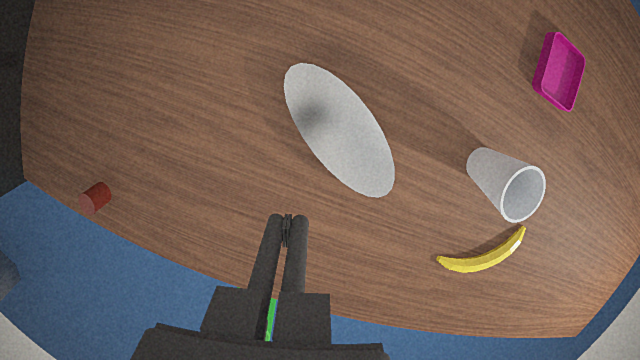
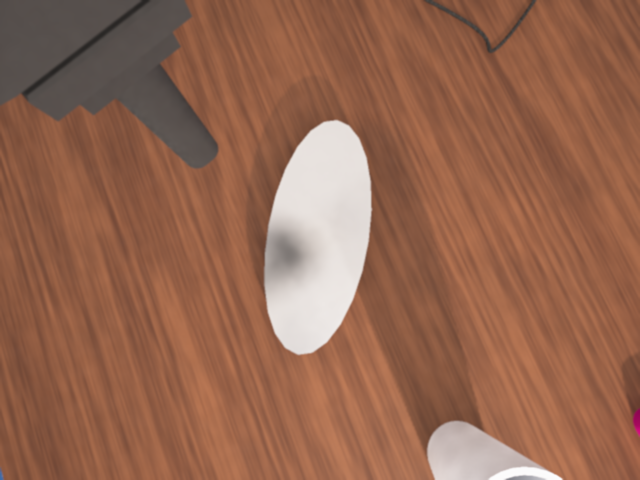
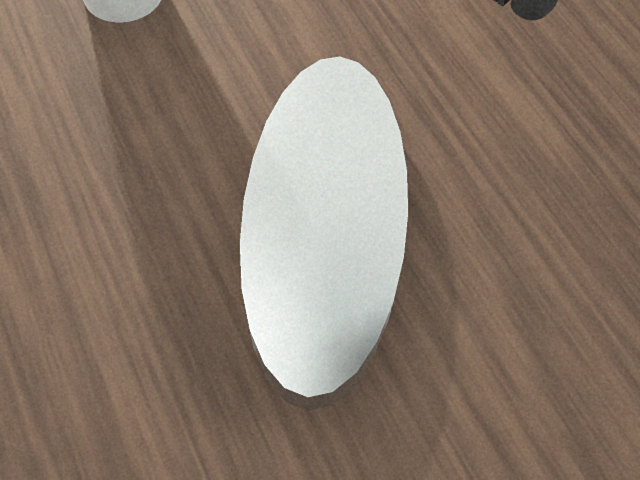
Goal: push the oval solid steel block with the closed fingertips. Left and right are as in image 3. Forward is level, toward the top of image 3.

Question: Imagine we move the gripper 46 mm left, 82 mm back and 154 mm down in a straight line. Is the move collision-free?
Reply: No.
